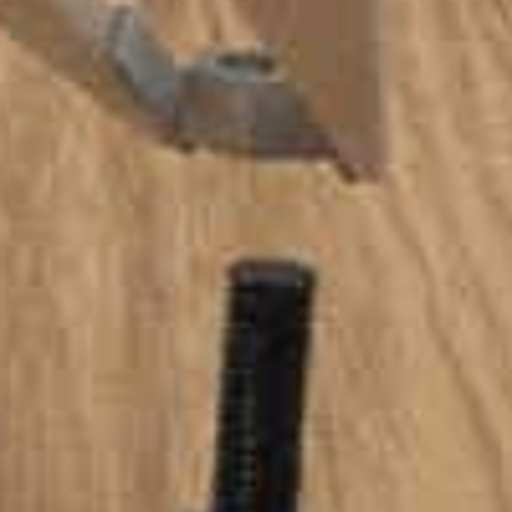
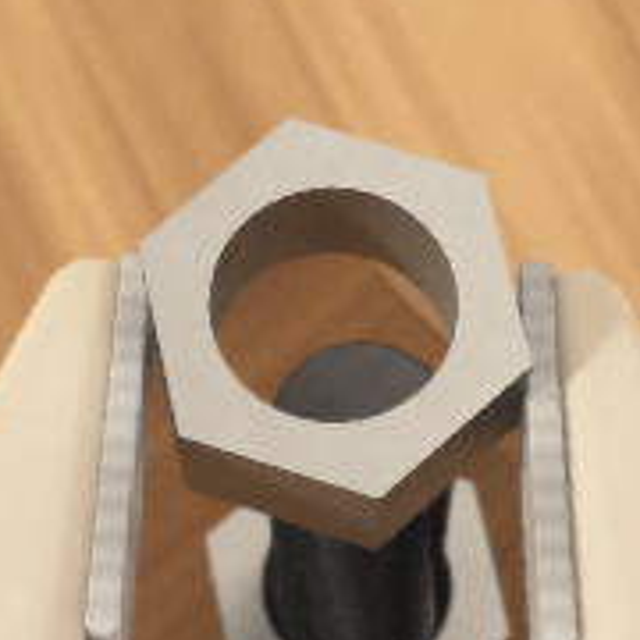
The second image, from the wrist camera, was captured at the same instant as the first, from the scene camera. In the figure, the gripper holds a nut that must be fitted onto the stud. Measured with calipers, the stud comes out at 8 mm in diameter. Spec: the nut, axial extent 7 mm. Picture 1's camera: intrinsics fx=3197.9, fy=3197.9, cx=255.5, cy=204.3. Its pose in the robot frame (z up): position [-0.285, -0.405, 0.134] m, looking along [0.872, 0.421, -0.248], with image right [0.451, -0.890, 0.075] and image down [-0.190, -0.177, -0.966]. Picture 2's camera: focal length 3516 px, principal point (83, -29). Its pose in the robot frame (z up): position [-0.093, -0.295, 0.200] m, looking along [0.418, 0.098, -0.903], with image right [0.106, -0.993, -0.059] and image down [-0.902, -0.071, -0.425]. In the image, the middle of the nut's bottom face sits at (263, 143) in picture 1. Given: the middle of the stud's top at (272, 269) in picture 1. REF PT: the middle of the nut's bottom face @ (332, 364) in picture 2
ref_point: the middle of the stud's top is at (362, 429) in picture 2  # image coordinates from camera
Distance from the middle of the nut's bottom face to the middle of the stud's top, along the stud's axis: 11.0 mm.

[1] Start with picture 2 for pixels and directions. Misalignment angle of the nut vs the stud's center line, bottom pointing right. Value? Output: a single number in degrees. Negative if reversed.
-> 0
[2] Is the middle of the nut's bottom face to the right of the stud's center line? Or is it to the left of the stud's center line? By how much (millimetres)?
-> Left, 1 mm
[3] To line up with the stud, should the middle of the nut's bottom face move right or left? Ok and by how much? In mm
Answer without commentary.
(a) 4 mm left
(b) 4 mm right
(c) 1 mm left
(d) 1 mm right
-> d
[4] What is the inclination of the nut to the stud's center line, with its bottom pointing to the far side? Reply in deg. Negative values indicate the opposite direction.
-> 0
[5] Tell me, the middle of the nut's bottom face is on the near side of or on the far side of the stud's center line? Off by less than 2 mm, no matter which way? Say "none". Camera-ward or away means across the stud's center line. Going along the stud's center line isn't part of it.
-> none
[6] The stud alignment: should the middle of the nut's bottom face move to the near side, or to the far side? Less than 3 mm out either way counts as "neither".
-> neither
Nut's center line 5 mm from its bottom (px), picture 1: (268, 85)
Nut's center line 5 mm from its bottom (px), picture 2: (332, 320)
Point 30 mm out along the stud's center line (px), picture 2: (374, 148)
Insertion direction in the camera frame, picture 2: [0.06, 0.42, 0.90]
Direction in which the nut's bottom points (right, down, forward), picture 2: [0.06, 0.42, 0.90]
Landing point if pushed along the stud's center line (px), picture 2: (331, 452)
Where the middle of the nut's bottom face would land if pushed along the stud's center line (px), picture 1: (254, 269)
